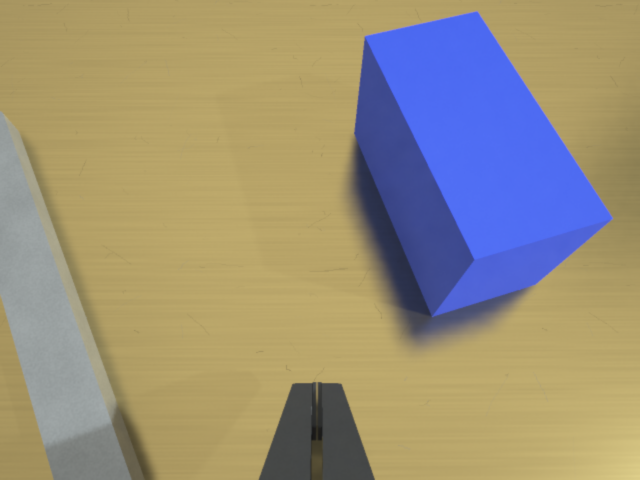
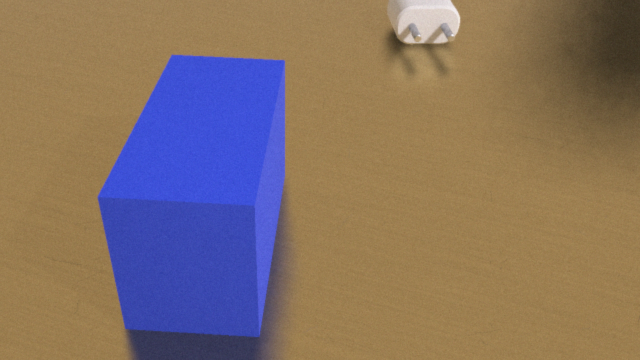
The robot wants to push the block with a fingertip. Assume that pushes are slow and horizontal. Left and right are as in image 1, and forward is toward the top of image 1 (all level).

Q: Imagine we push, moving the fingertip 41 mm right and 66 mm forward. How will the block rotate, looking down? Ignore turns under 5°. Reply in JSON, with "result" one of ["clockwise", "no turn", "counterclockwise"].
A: {"result": "counterclockwise"}

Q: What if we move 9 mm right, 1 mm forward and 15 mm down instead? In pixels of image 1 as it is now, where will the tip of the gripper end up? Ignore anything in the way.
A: (343, 391)

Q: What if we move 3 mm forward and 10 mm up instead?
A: (317, 372)

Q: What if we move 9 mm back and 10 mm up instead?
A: (316, 416)

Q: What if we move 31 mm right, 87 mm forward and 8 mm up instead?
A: (402, 139)

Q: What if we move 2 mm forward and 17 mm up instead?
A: (317, 371)

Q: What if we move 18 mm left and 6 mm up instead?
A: (254, 384)
